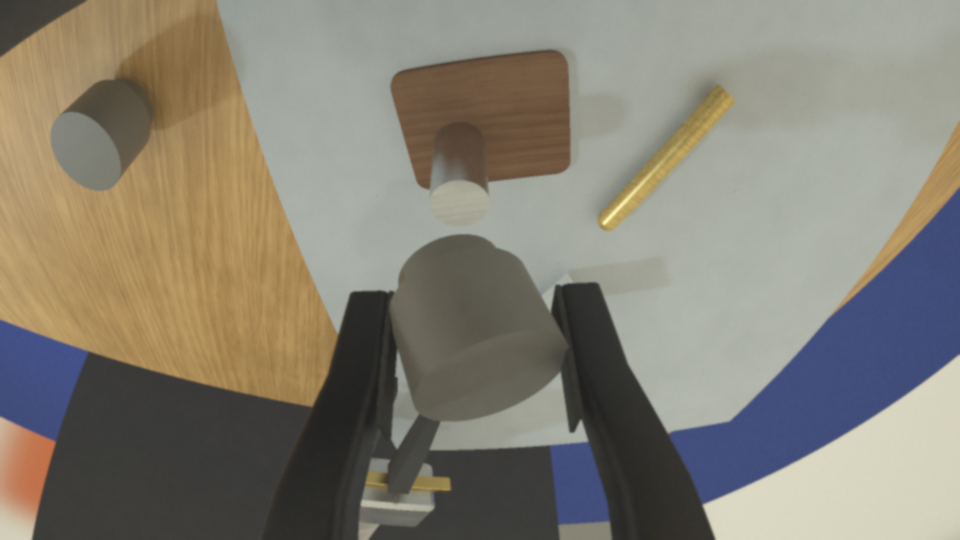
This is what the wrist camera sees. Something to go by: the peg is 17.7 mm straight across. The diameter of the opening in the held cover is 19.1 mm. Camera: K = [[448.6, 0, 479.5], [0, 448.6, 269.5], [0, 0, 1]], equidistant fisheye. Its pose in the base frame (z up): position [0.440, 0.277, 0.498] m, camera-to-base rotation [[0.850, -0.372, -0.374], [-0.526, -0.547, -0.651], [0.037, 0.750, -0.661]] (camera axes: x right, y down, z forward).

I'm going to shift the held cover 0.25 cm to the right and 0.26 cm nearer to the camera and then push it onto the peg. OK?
Not yet. That move goes the wrong way. Swing the held cover's rear end 17° to the left, pivoting on its leading end. Shift the held cover 0.25 cm to the right and 0.26 cm further from the camera. Then slide it straight on.
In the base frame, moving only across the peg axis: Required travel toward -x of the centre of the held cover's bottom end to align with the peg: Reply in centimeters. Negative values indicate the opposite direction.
-0.06
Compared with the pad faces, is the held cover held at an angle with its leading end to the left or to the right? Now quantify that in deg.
left, 17°
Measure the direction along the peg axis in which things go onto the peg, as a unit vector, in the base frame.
[0.00, 0.00, -1.00]
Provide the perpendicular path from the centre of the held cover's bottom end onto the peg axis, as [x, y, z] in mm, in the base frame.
[0.6, -3.6, 0.0]
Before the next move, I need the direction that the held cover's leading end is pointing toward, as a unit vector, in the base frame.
[-0.25, 0.15, -0.96]
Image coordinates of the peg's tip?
(459, 204)
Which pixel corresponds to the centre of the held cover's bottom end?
(449, 273)
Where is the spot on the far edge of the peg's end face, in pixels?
(459, 226)
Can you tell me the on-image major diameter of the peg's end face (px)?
61 px
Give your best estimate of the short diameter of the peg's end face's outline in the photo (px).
46 px
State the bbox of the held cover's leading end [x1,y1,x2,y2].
[397, 233, 499, 308]
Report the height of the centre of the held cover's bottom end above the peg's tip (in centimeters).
2.89 cm
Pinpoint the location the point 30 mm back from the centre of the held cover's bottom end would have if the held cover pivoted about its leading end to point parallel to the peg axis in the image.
(449, 385)
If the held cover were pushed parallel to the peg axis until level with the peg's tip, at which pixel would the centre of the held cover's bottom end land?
(450, 197)
